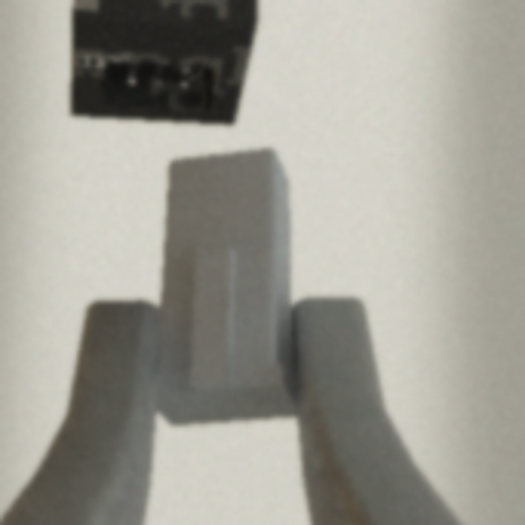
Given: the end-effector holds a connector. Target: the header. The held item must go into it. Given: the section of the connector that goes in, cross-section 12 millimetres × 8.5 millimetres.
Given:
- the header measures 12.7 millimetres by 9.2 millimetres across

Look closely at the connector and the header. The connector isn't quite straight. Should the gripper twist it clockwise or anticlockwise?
clockwise
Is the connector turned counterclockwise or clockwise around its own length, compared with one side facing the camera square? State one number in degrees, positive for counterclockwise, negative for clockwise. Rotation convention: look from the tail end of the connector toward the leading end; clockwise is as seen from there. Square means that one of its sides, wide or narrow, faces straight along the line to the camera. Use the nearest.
15
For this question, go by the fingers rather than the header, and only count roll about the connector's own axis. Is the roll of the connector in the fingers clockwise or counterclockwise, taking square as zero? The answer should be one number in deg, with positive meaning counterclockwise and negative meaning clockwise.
15
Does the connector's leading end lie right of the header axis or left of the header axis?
right
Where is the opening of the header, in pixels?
[158, 87]
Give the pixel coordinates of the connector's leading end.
[230, 170]
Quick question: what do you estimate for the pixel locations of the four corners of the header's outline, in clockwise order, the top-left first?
[104, 60], [218, 67], [210, 111], [101, 105]
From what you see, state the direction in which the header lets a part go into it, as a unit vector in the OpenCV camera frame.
[-0.02, -0.79, 0.62]
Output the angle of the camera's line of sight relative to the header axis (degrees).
56
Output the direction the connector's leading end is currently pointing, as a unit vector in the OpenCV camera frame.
[0.01, -0.78, 0.62]
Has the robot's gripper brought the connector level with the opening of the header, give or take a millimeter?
no
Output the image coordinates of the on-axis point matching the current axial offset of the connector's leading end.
[155, 166]
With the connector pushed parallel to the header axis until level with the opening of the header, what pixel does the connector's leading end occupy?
[229, 91]
